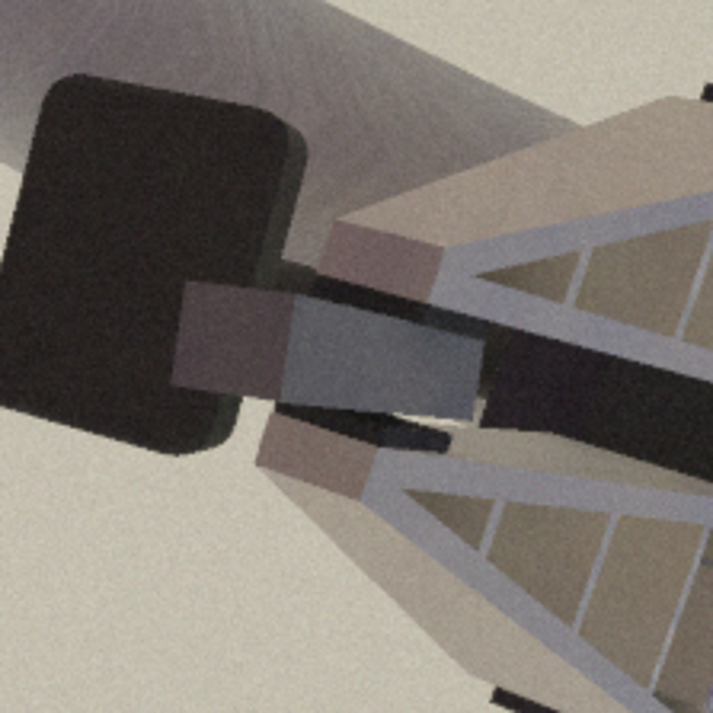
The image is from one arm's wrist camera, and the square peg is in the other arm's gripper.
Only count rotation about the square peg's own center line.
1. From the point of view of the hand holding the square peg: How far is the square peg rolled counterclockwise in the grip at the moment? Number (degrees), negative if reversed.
-9.4
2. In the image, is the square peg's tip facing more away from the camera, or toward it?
Toward
